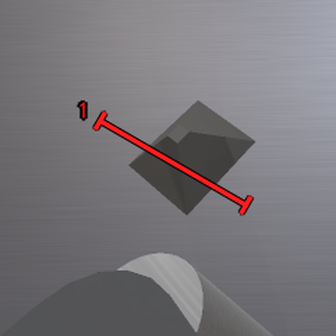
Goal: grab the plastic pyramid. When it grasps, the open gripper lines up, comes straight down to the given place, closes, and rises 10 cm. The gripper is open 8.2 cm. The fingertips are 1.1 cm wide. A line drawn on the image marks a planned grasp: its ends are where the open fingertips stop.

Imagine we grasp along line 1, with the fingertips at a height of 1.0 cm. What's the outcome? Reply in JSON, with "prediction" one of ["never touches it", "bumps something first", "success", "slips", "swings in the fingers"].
{"prediction": "slips"}
